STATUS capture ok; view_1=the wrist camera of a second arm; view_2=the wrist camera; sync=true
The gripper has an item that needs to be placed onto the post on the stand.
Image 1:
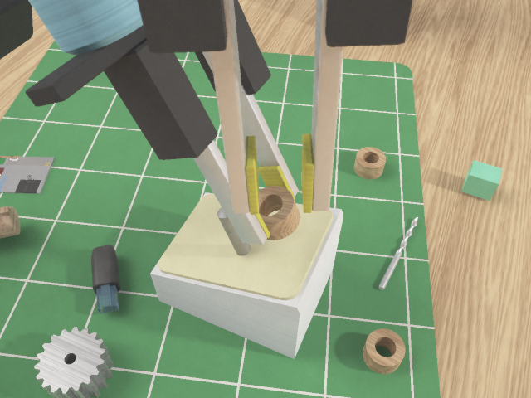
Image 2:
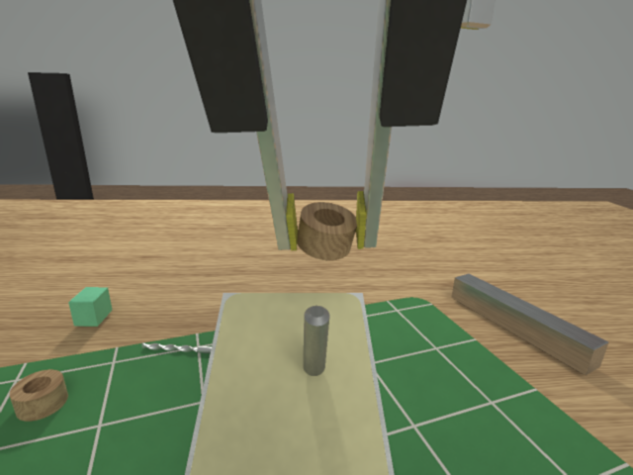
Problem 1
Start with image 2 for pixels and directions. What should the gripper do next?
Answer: Swing the item's rear end 7° to the left and 4° toward the viewer, pivoting on its leading end. Shift the item 34 mm toward the viewer. Then guide it straight on.
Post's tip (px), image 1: [223, 209]
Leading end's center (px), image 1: [277, 220]
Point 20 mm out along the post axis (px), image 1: [210, 181]
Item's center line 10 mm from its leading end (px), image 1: [271, 208]
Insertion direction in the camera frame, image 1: [0.28, 0.70, 0.65]
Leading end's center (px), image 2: [323, 243]
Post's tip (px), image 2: [317, 311]
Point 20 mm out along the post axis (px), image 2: [319, 269]
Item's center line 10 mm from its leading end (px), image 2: [328, 223]
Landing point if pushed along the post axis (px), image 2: [323, 246]
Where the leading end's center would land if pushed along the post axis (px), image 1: [278, 223]

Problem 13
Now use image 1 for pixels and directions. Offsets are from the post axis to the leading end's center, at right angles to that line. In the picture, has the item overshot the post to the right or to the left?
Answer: It has overshot to the right.

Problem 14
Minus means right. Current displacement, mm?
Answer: -22 mm
